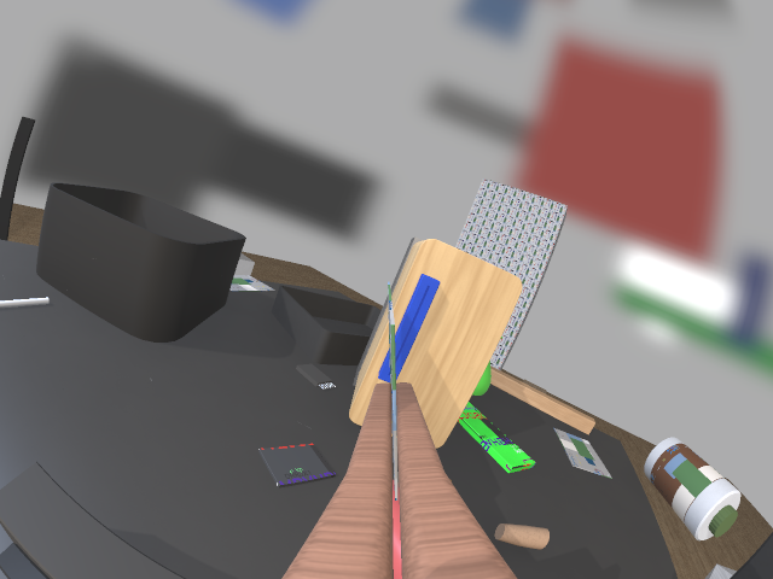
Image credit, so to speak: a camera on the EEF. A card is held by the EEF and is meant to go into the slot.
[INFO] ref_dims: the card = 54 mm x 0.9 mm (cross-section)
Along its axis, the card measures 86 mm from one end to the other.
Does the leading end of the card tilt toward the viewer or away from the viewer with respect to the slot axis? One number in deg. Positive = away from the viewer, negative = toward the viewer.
0
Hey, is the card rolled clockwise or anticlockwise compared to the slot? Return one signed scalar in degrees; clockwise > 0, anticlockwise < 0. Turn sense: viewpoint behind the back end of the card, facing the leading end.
-24
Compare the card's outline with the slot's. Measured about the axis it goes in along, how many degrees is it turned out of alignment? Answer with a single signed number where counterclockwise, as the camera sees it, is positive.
+24 degrees
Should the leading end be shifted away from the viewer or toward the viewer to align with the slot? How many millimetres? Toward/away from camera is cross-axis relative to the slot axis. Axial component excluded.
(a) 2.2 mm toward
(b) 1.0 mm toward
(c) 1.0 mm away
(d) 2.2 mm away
d
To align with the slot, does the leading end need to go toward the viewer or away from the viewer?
away
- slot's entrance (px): x=408, y=332
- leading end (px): x=389, y=334
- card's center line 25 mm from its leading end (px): x=390, y=350
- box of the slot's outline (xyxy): [388, 287, 429, 374]
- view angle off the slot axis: 16 deg
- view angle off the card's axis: 16 deg
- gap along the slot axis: 8.1 mm
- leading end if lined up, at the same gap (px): x=409, y=336
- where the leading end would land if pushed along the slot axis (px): x=389, y=330
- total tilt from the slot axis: 1 deg
